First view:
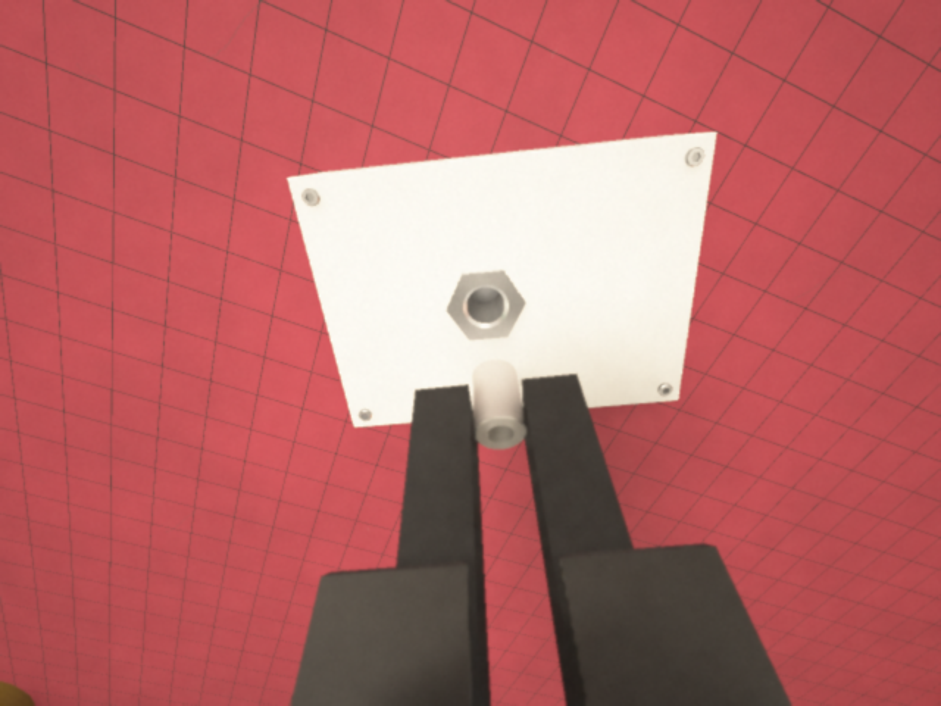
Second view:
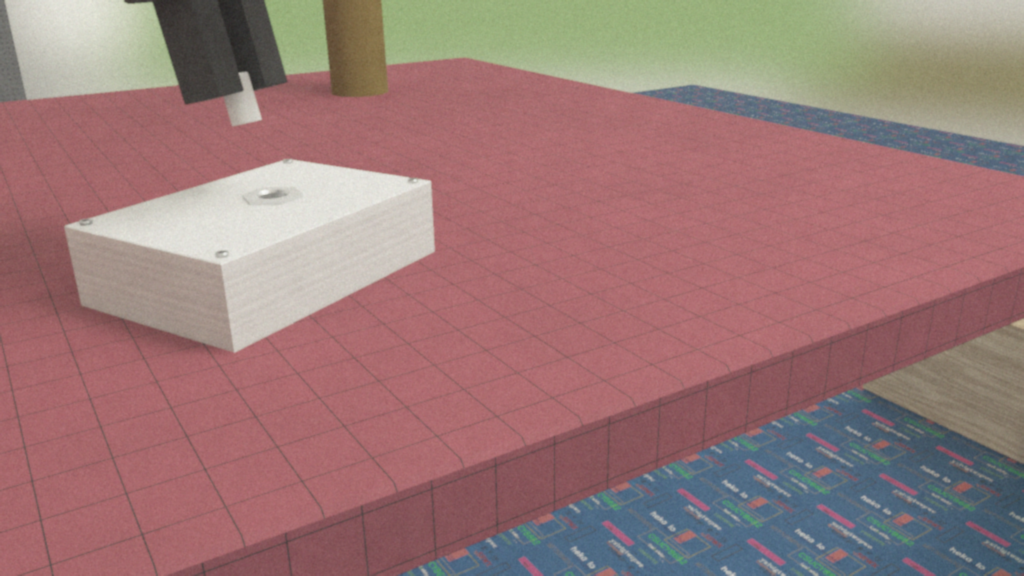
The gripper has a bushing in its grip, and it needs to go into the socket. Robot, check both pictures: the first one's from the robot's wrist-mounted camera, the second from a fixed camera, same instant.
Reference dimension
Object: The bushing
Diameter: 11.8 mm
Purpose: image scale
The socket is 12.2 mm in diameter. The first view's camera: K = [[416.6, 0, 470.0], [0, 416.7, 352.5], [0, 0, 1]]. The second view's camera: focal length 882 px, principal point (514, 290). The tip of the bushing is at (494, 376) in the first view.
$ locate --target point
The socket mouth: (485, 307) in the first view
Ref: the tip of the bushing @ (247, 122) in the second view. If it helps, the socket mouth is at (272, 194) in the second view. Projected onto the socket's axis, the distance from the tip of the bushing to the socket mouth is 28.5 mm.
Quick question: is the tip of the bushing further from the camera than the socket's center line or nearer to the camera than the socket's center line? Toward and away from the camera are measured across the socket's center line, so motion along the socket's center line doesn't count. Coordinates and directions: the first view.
further

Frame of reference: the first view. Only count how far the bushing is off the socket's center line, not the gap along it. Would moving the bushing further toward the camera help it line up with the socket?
Yes

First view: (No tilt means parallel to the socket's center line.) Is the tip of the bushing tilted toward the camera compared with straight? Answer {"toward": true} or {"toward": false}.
{"toward": true}

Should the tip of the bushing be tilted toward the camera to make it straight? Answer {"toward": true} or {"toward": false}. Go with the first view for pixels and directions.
{"toward": false}

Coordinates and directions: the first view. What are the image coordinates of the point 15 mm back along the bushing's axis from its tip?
(499, 420)

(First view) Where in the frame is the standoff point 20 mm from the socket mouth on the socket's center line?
(488, 332)

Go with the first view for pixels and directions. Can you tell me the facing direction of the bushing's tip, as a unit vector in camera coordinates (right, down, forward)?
[-0.03, -0.64, 0.76]

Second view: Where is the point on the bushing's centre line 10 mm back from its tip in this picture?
(239, 98)

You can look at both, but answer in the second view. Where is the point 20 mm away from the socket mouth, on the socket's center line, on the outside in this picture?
(266, 145)

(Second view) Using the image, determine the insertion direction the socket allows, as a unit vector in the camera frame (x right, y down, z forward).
[0.02, 0.93, 0.38]

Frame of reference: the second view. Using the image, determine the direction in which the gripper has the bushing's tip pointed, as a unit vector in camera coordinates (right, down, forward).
[0.22, 0.94, 0.25]

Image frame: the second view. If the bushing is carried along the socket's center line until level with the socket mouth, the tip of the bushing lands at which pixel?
(255, 191)

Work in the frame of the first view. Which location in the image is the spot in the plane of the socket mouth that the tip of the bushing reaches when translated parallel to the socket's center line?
(489, 333)
